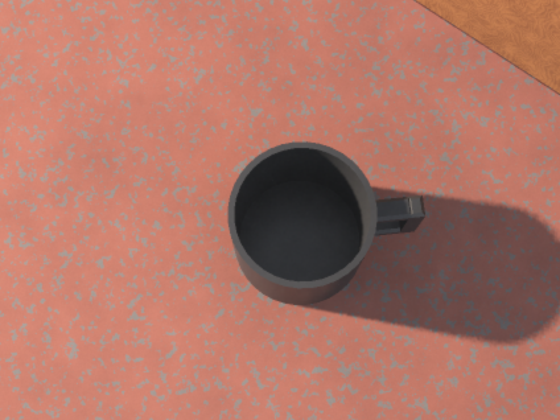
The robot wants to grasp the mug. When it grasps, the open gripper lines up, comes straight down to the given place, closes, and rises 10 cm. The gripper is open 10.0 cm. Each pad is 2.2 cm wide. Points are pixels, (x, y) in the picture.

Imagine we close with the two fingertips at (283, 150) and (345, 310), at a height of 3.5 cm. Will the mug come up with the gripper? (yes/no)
yes
